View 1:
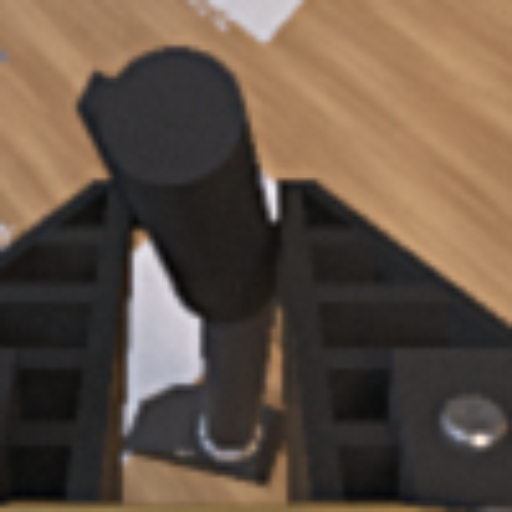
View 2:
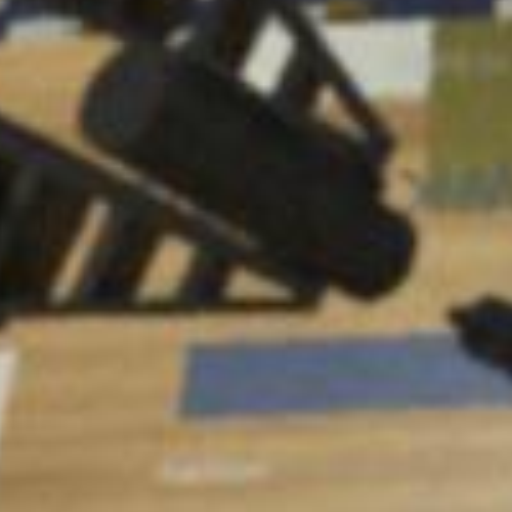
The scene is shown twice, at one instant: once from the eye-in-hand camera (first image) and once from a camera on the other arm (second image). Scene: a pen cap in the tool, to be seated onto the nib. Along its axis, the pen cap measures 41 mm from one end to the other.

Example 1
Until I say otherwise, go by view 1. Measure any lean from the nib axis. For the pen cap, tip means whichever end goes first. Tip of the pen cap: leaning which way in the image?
Right
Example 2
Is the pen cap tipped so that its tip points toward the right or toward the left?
Its tip points toward the right.
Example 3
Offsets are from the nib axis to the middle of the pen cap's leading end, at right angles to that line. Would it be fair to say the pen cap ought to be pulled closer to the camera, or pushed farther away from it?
pushed
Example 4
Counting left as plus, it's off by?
2 mm
